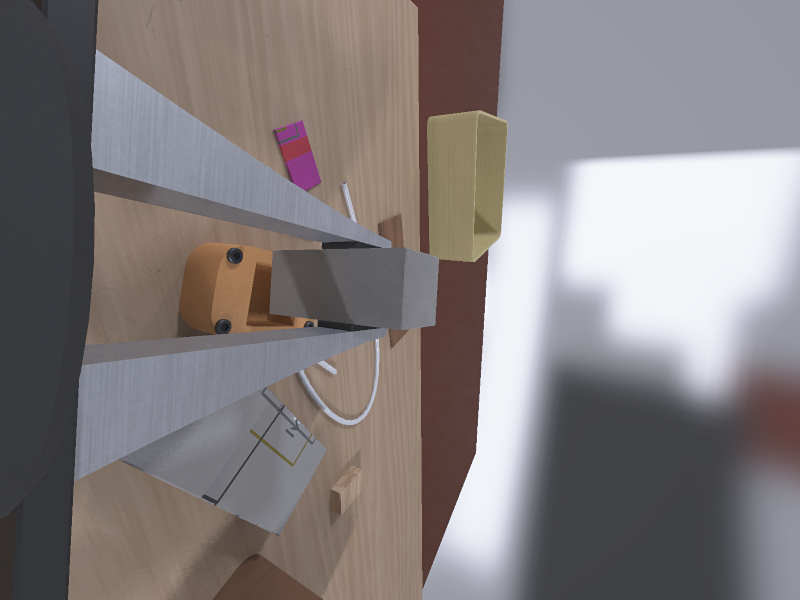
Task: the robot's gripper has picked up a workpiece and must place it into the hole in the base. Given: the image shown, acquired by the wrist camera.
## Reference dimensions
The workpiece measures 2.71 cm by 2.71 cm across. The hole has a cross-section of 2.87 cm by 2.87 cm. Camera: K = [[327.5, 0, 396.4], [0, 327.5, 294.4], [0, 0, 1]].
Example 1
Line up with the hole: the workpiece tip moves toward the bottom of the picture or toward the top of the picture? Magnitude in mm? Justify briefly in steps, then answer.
Tip at (294, 283), hole at (276, 296)
Gap along the axis ≈ 9.4 mm
Pushed straight in, it lands at (280, 281)
Its miss has a component of 15.3 px toward the top of the picture
Scale that way ≈ 2.1 px/mm
Offset = 15.3 / 2.1 = 7.3 mm
=> down, 7.3 mm
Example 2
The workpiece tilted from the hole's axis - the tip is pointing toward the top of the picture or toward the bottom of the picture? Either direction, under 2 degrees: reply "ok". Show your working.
Tip at (294, 283)
50 mm back along its center line: (385, 288)
If it were straight, that would be at (388, 298)
The difference has a component of 8.8 px toward the top of the picture
At about 2.56 px/mm, that's 8.8 / 2.56 = 3.4 mm
Its rear end leans asin(3.4 / 50) = 4° that way, so its tip points toward the bottom of the picture
=> down
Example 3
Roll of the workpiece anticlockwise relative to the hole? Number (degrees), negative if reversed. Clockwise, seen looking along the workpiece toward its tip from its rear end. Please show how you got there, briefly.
Across its tip, its midline runs from (293, 312) to (296, 255)
Matched to the hole, that would run from (291, 312) to (298, 255)
So it's rolled about 4° anticlockwise
=> 4
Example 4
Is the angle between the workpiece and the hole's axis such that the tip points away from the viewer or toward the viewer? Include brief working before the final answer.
Tip at (294, 283)
50 mm back along its center line: (385, 288)
If it were straight, that would be at (388, 298)
The difference has a component of 3.8 px toward the viewer
At about 1.24 px/mm, that's 3.8 / 1.24 = 3.1 mm
Its rear end leans asin(3.1 / 50) = 4° that way, so its tip points away from the viewer
=> away
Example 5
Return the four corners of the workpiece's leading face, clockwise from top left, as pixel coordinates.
(272, 251), (316, 258), (313, 311), (269, 312)
